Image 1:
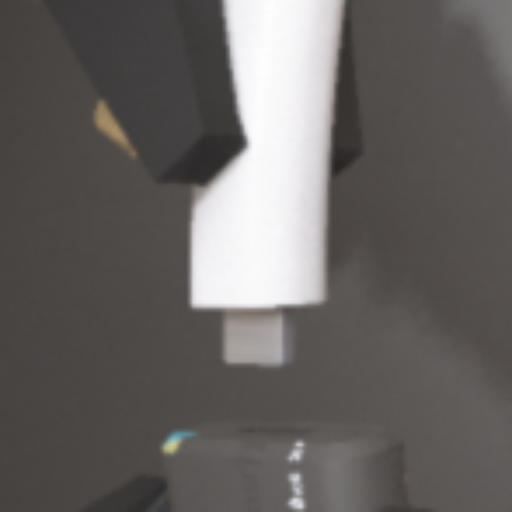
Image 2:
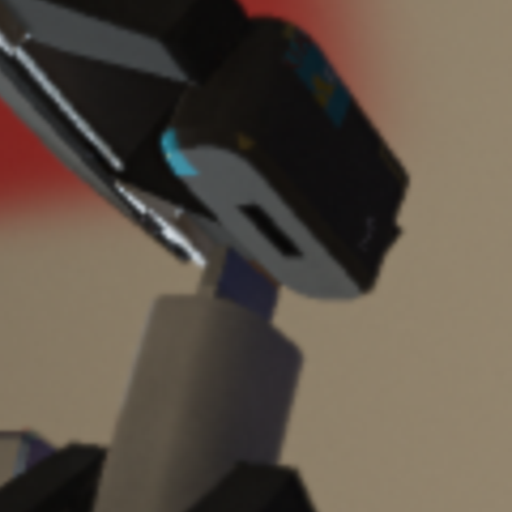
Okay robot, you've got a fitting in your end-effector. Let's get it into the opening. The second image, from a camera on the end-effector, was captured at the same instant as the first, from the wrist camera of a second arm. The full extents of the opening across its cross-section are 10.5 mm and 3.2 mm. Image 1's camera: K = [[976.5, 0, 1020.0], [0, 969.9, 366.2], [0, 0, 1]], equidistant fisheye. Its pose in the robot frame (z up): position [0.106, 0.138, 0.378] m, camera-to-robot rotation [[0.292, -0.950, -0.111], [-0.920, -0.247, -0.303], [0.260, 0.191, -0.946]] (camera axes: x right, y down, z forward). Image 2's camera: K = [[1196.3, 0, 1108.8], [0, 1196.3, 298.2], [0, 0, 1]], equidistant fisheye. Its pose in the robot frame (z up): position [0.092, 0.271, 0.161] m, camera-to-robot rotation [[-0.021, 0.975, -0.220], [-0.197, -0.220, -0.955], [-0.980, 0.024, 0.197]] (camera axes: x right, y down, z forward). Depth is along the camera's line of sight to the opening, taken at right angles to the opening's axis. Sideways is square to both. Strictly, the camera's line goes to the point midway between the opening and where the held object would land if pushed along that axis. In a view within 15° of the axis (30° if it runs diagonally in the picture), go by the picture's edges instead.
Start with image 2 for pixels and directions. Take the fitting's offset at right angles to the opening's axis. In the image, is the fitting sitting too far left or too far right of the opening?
Left
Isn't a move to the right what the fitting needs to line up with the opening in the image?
Yes
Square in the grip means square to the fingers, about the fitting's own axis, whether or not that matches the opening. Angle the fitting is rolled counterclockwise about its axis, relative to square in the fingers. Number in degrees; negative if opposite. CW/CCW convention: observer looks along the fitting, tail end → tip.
0
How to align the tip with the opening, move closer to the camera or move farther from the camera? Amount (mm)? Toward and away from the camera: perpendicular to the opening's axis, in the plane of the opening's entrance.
Farther, 6 mm
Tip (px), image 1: (259, 362)
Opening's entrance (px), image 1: (278, 430)
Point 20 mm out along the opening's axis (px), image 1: (267, 258)
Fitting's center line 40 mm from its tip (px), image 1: (273, 33)
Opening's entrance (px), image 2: (271, 231)
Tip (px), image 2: (246, 269)
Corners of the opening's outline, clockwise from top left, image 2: (237, 205), (258, 205), (305, 256), (284, 256)
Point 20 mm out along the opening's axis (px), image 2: (215, 398)
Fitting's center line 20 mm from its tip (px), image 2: (195, 453)
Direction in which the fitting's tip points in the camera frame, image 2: [-0.02, -0.89, 0.46]
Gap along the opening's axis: 8 mm
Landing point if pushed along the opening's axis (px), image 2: (270, 206)
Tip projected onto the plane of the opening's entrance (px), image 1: (265, 424)
